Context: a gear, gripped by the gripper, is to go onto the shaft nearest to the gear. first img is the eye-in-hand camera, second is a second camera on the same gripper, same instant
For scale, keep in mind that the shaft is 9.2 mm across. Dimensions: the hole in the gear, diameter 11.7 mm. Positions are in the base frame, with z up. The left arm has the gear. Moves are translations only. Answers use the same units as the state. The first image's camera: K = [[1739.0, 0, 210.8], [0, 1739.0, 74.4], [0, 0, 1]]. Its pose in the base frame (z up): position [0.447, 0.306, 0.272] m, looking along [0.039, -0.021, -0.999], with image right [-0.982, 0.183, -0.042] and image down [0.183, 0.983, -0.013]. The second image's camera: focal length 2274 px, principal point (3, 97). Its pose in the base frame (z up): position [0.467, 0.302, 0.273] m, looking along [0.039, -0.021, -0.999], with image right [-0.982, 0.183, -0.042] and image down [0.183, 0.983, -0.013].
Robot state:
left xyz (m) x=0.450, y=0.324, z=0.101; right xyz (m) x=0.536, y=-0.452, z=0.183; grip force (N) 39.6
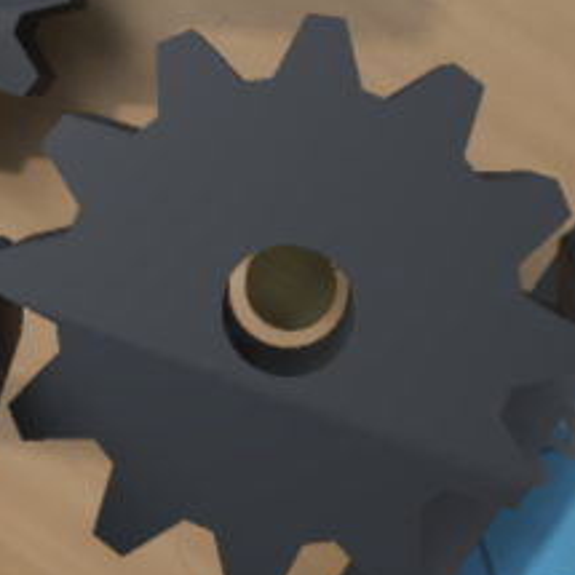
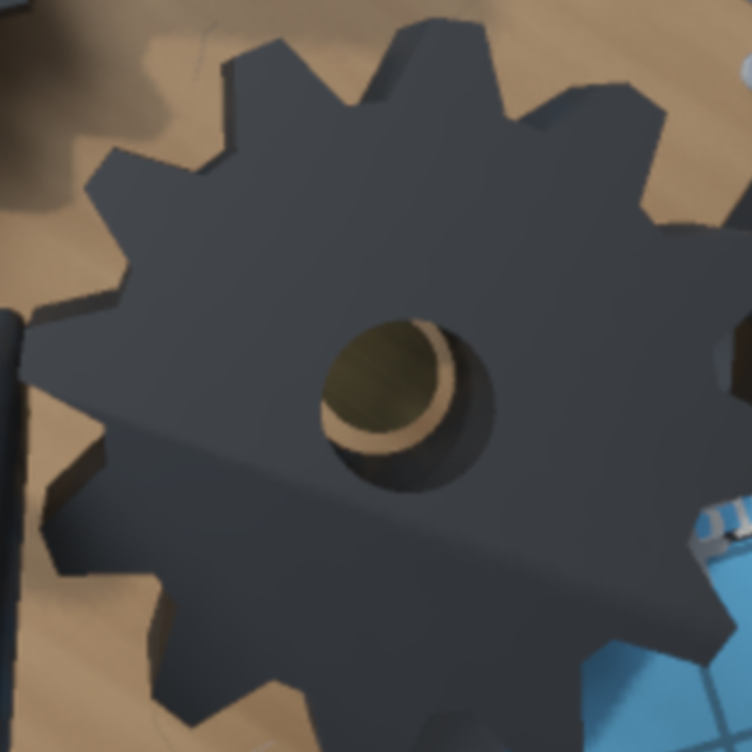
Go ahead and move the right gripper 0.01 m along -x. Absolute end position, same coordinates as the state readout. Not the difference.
x=0.526, y=-0.452, z=0.183
